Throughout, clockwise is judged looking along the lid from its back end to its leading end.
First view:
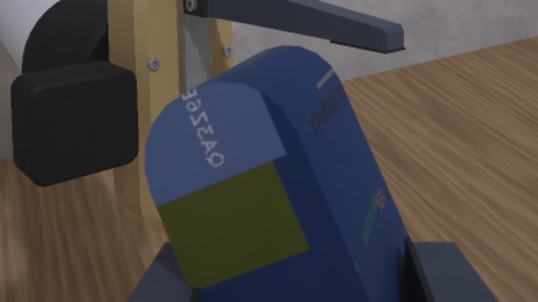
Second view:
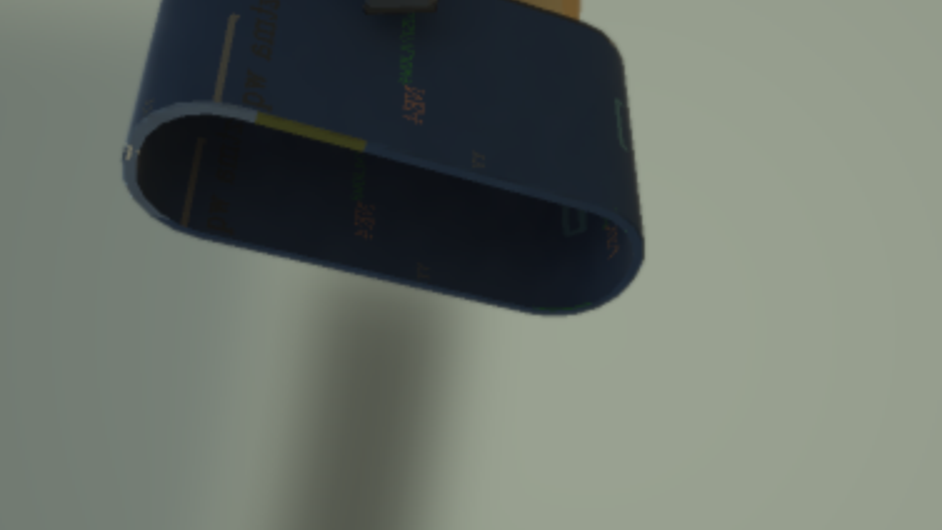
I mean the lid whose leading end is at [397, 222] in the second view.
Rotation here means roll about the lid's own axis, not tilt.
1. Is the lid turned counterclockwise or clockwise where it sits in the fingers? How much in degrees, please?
counterclockwise, 25 degrees
